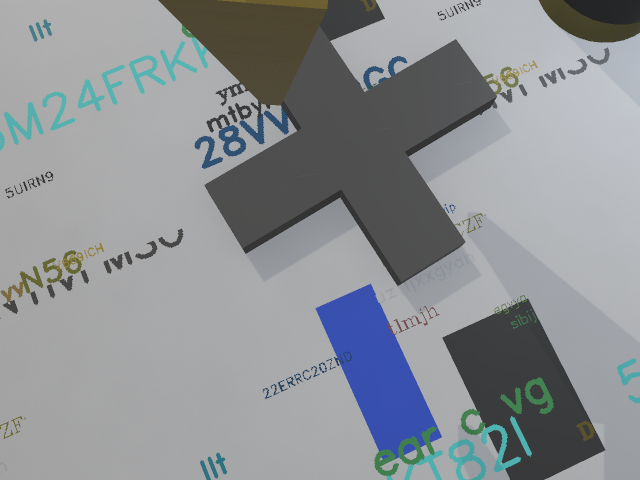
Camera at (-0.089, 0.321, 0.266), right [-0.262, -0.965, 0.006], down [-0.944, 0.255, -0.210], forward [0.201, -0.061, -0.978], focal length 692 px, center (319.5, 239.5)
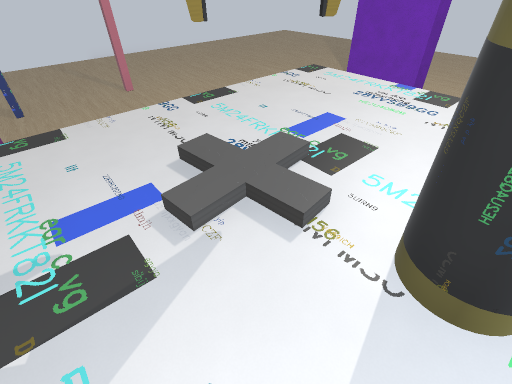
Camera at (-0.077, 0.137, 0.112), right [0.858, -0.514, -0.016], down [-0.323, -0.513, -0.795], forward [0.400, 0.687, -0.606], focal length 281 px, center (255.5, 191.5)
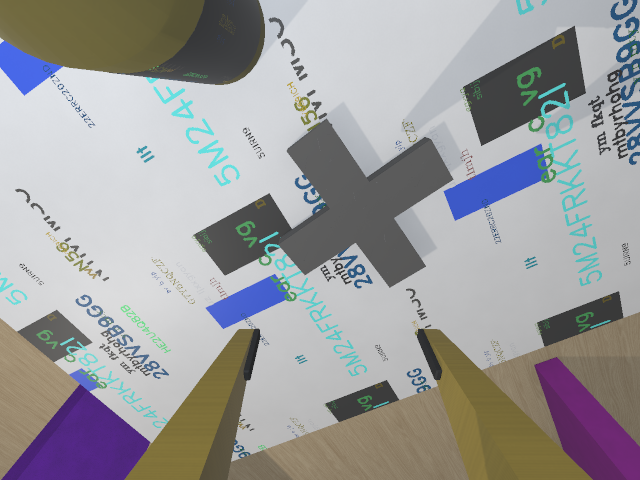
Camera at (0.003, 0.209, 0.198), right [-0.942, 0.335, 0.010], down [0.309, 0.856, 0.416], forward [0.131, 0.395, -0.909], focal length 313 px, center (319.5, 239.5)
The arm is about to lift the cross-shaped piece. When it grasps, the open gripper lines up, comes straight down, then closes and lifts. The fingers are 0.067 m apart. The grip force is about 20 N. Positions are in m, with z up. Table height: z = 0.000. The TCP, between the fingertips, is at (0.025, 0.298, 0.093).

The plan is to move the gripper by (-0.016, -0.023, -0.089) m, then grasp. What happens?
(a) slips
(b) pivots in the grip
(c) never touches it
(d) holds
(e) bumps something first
e

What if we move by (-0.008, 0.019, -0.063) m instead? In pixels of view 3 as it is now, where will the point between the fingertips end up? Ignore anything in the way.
(353, 282)

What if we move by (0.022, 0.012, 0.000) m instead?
(300, 364)

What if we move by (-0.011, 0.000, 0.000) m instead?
(363, 325)

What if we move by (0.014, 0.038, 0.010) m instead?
(336, 418)
